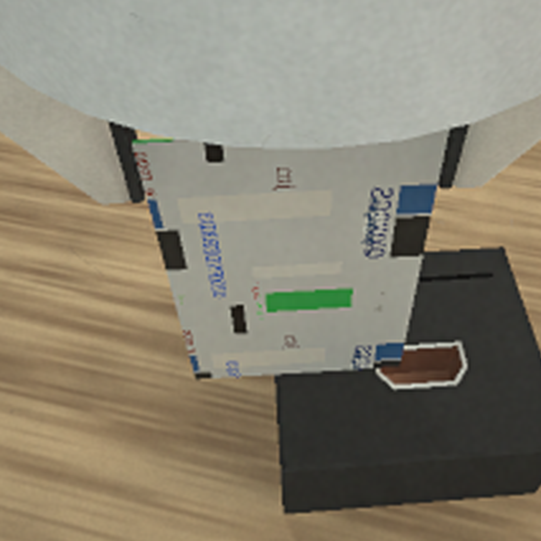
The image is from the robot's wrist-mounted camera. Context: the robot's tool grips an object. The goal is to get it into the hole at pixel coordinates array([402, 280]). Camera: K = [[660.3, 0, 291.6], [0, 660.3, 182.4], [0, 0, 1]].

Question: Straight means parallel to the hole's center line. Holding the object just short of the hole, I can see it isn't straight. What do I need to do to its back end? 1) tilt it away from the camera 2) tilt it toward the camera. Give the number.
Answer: 2

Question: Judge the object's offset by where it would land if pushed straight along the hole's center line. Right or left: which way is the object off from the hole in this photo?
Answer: It's off to the left.

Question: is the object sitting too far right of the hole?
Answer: no

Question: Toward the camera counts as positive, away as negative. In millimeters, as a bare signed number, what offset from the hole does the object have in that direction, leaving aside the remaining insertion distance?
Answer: 33.8

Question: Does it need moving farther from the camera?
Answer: Yes.

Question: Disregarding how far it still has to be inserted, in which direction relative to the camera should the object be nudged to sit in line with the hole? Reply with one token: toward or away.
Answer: away
